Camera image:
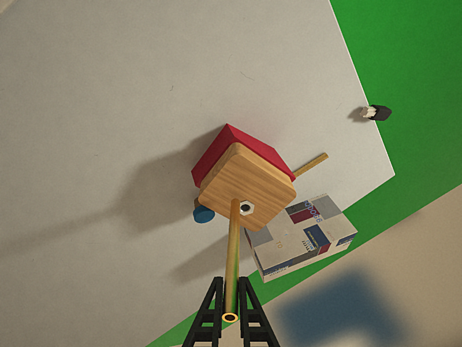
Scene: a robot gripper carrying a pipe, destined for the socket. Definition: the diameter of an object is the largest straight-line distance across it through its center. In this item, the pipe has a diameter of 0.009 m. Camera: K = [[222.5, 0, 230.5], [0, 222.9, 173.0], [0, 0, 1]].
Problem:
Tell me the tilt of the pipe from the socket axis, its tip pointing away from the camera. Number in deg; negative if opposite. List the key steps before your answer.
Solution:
If it were straight, the pipe would be seen about 39° from end-on
It's seen about 34° from end-on
Its rear end leans 39 - 34 = 5° toward the camera, so its tip points away from the camera
Final answer: 5
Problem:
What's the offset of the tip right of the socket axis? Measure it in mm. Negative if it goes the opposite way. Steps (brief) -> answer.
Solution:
Tip at (235, 202), socket at (245, 208)
Gap along the axis ≈ 5.8 mm
Pushed straight in, it lands at (235, 198)
Its miss has a component of 9.1 px left
Scale that way ≈ 1.0 px/mm
Offset = 9.1 / 1.0 = 9.1 mm
Final answer: -9.1
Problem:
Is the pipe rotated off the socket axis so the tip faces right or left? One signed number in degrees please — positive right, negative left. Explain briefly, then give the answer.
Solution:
Tip at (235, 202)
50 mm back along its center line: (233, 239)
If it were straight, that would be at (237, 243)
The difference has a component of 3.3 px left
At about 1.29 px/mm, that's 3.3 / 1.29 = 2.6 mm
Its rear end leans asin(2.6 / 50) = 3° that way, so its tip points right
Final answer: 3
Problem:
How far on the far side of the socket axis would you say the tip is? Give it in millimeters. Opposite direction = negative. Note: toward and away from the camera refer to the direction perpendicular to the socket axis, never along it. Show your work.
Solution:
Tip at (235, 202), socket at (245, 208)
Gap along the axis ≈ 5.8 mm
Pushed straight in, it lands at (235, 198)
Its miss has a component of 10.4 px toward the camera
Scale that way ≈ 0.78 px/mm
Offset = 10.4 / 0.78 = 13.3 mm
Final answer: -13.3
